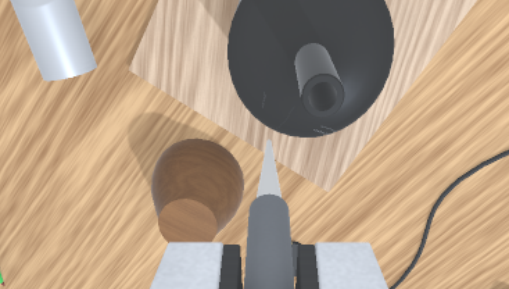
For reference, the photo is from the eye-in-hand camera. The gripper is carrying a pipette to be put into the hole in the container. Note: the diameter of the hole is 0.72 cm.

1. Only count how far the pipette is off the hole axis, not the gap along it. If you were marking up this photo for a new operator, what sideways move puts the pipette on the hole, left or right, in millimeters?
Right, 15.2 mm
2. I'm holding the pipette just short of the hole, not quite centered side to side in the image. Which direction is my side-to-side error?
Leftward.
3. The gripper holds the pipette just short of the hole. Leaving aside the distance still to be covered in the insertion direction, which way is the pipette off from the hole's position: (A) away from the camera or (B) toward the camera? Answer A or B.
A
